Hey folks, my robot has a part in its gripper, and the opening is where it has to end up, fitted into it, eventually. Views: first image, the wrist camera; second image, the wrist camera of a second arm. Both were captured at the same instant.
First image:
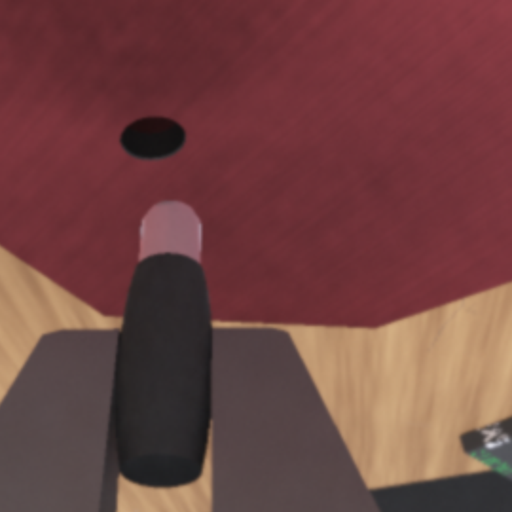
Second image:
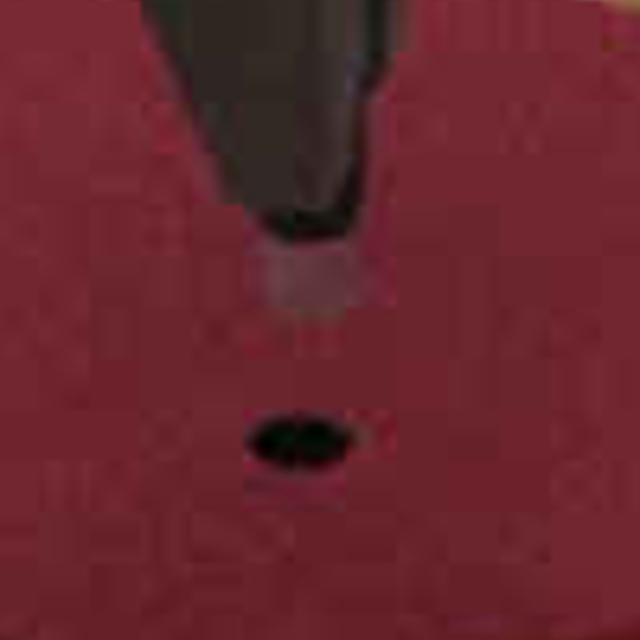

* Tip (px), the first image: (171, 215)
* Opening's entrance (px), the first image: (153, 139)
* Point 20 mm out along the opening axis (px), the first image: (166, 288)
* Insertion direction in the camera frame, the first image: [-0.11, -0.78, 0.61]
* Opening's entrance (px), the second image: (300, 441)
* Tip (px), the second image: (318, 307)
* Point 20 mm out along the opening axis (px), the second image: (303, 193)
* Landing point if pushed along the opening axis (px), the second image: (316, 434)
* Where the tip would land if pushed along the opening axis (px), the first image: (164, 143)
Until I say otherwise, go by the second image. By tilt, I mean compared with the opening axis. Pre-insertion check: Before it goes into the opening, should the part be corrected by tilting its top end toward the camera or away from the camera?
Its top end should be tilted 5.2° away from the camera.
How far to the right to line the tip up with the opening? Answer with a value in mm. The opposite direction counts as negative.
-1
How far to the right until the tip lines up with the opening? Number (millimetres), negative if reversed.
-1
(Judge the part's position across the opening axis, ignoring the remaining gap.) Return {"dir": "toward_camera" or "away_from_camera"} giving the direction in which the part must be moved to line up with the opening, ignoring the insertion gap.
{"dir": "toward_camera"}
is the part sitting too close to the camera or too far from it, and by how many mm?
too far from the camera, 1 mm
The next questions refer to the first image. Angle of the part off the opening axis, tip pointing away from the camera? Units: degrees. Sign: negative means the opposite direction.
3.7
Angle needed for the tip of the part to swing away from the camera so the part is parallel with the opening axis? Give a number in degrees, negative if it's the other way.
-3.7
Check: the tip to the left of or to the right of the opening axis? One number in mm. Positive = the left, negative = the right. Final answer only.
-1
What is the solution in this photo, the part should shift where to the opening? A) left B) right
A
